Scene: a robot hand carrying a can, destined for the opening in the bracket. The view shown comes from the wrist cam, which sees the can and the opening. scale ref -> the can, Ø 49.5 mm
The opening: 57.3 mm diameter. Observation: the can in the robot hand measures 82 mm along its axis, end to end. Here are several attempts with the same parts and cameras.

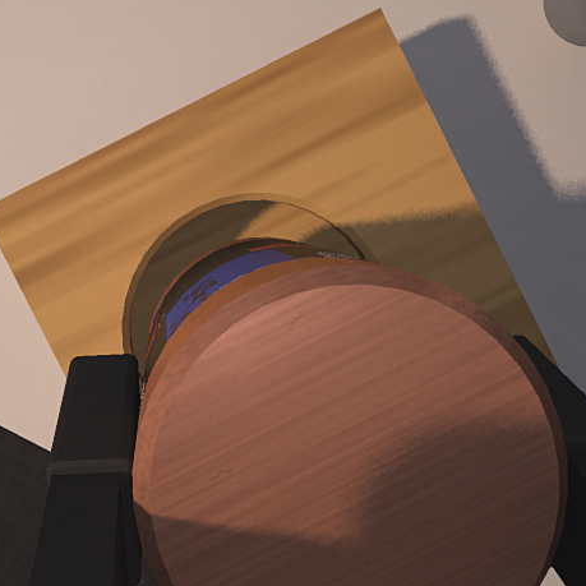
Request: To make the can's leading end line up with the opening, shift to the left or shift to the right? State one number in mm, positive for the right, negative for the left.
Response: 0
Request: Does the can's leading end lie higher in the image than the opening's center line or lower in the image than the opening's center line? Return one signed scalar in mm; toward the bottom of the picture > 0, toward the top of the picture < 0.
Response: 4
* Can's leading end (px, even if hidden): [261, 350]
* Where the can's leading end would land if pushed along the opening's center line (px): [260, 348]

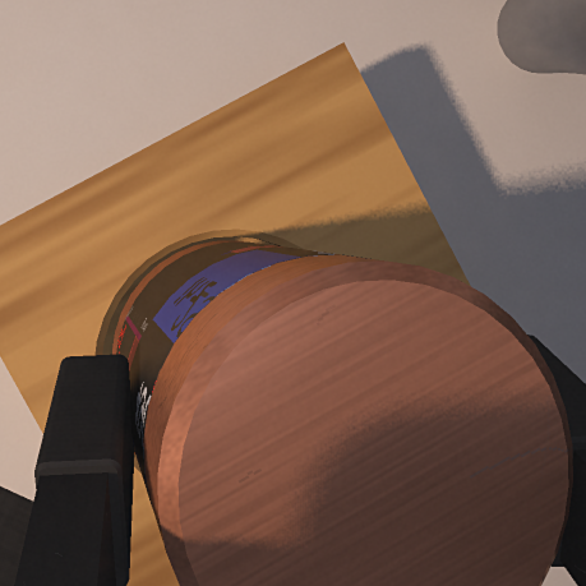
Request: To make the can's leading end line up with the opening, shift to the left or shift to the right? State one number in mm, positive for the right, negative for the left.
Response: 2
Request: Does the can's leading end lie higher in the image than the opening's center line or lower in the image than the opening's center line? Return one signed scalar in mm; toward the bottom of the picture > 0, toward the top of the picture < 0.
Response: -3
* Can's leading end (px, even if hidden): [225, 354]
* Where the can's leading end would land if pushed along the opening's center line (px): [224, 353]

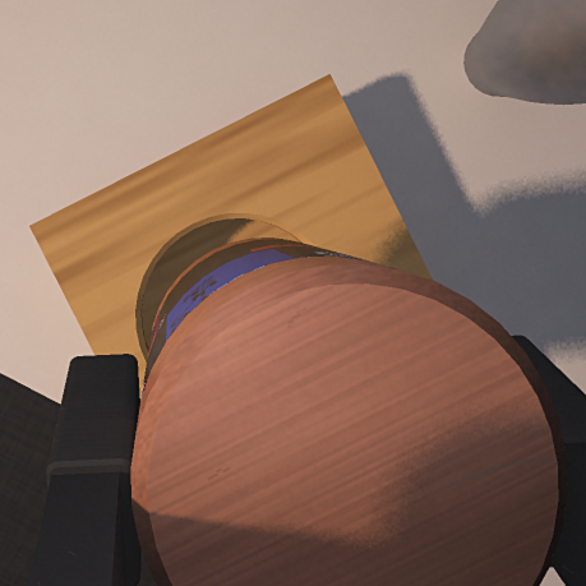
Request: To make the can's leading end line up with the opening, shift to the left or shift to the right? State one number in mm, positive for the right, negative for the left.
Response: 0
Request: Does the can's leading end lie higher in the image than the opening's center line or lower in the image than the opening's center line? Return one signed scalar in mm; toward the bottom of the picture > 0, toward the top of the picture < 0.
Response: -1
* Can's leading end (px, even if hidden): [264, 351]
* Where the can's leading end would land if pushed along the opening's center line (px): [239, 314]

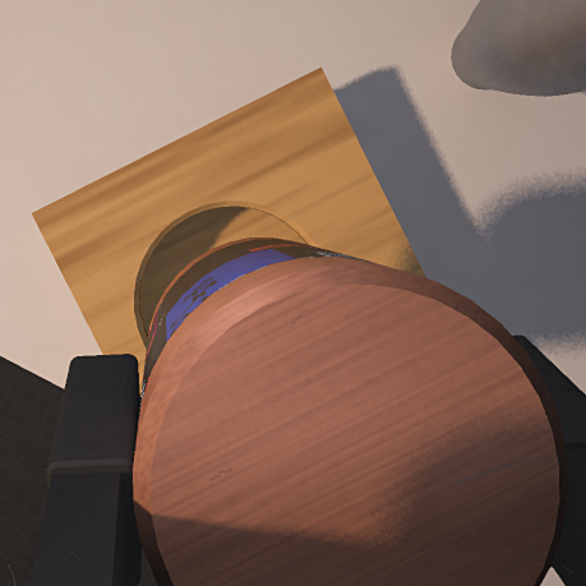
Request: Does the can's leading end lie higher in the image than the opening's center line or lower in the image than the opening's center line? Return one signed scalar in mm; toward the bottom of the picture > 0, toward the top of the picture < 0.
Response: 3
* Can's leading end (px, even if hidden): [261, 350]
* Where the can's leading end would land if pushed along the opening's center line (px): [233, 309]
